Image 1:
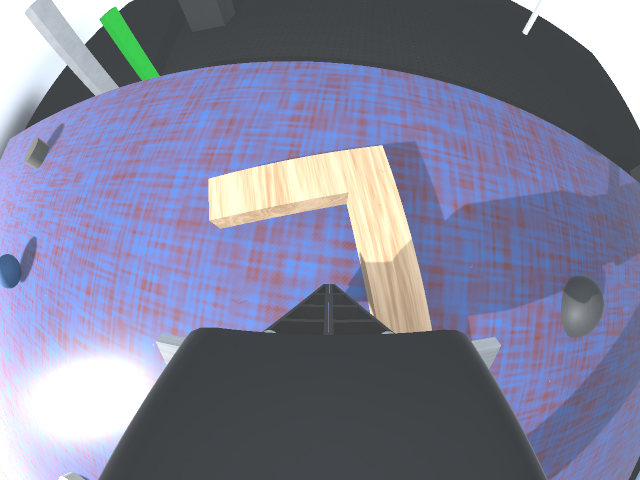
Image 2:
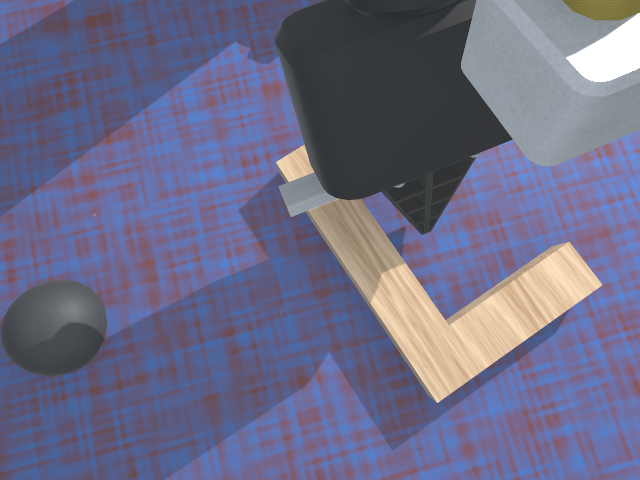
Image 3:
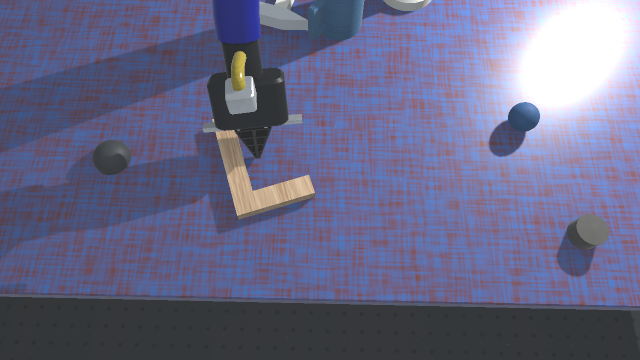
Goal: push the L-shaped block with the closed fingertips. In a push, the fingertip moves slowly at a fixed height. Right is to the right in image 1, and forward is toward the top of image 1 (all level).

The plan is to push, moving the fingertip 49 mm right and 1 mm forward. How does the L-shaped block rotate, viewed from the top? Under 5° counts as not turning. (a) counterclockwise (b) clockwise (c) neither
a

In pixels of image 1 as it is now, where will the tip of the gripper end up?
(423, 291)

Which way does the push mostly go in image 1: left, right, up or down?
right

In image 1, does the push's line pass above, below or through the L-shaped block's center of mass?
Below it

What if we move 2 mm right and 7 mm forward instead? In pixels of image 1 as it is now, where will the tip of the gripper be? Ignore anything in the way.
(332, 283)

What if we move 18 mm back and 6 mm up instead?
(329, 334)

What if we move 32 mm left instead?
(266, 296)
